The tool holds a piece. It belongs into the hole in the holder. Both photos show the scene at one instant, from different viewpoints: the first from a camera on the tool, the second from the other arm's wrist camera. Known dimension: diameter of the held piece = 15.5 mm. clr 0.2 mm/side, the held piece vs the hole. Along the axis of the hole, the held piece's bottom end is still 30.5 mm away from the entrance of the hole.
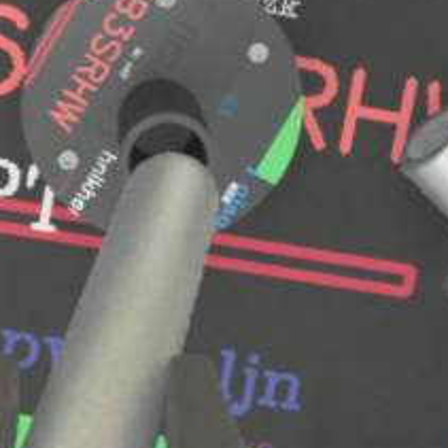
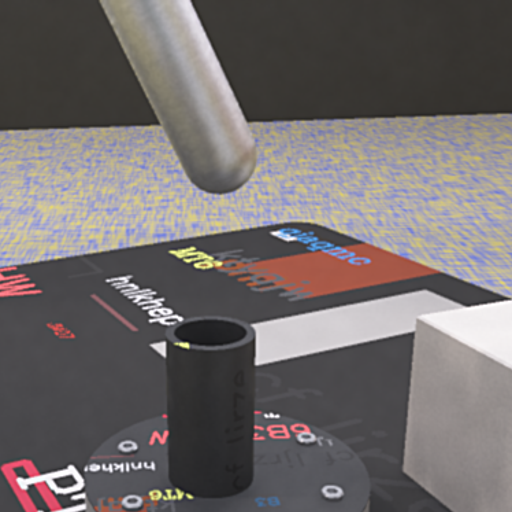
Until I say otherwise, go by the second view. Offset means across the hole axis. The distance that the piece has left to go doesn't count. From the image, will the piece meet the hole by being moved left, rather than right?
Yes
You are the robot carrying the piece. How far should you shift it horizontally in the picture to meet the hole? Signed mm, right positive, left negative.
-5 mm
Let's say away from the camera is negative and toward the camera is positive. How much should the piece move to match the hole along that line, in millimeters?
+4 mm
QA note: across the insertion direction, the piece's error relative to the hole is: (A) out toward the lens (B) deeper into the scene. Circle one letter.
B
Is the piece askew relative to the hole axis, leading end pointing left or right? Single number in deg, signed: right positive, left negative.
25
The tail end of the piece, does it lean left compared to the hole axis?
yes
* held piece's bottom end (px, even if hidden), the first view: (180, 173)
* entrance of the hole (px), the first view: (168, 161)
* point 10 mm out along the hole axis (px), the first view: (171, 175)
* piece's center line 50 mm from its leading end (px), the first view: (102, 409)
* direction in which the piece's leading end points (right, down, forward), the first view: [0.21, -0.42, 0.88]
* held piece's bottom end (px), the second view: (235, 189)
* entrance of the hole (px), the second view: (210, 332)
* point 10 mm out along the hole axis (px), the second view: (210, 288)
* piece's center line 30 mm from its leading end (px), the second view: (170, 55)
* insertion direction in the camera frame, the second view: [0.05, 0.93, 0.37]
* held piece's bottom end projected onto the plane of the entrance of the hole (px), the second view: (234, 326)
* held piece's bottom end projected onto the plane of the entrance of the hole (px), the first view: (170, 129)
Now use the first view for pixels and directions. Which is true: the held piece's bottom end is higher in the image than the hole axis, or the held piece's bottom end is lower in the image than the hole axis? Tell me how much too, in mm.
higher, 6 mm
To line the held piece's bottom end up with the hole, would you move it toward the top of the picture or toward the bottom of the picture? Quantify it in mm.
down, 6 mm
